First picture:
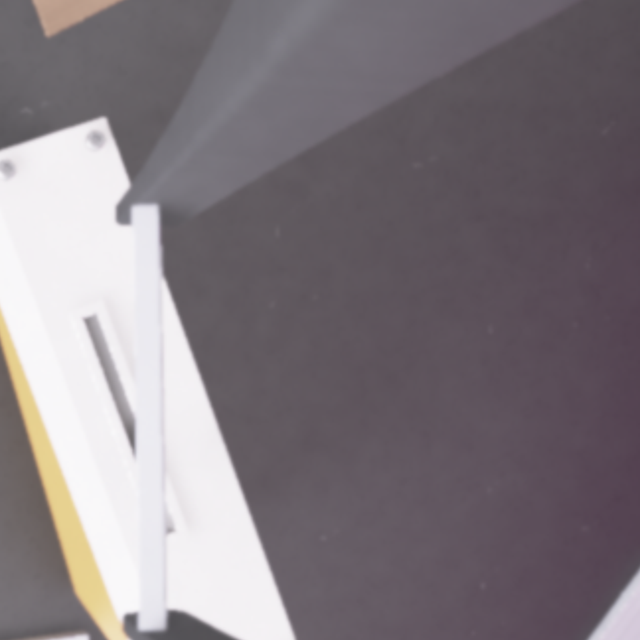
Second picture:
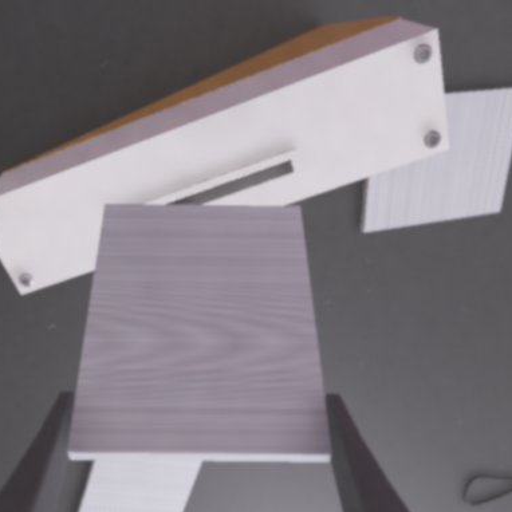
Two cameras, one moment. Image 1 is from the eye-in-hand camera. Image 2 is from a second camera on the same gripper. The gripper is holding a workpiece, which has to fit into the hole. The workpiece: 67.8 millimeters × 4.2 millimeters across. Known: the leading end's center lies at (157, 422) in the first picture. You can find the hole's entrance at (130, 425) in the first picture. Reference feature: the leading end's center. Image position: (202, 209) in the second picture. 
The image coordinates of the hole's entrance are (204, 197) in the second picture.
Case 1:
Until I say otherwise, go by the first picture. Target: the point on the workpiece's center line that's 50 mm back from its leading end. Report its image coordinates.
(154, 420)
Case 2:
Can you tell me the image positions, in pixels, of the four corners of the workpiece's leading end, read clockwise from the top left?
(147, 297), (162, 296), (167, 547), (151, 547)
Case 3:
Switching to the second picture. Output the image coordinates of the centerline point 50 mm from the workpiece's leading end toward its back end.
(201, 318)
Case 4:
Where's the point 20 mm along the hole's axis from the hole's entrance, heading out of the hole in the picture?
(204, 215)
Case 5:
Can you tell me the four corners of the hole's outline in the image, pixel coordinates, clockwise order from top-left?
(118, 220), (291, 159), (294, 172), (123, 232)
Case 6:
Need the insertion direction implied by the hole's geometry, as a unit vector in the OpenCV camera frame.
[0.00, -0.60, 0.80]
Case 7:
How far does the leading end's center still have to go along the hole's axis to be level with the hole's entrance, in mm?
18.6 mm
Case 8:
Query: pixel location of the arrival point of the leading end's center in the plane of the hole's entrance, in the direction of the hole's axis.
(202, 192)
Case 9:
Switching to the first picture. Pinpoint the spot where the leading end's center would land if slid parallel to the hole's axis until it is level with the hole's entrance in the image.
(135, 423)
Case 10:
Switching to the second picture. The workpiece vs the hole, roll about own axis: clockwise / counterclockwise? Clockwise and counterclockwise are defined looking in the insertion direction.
clockwise
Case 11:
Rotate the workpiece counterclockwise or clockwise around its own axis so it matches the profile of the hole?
counterclockwise
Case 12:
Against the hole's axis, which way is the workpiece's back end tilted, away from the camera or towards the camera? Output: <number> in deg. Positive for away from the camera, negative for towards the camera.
+20
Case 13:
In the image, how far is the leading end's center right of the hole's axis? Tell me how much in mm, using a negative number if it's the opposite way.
-0.6
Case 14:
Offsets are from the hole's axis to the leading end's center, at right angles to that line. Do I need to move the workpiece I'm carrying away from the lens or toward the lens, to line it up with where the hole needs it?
I need to move it away from the lens.
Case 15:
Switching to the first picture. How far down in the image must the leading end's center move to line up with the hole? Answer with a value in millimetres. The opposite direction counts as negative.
+0.5
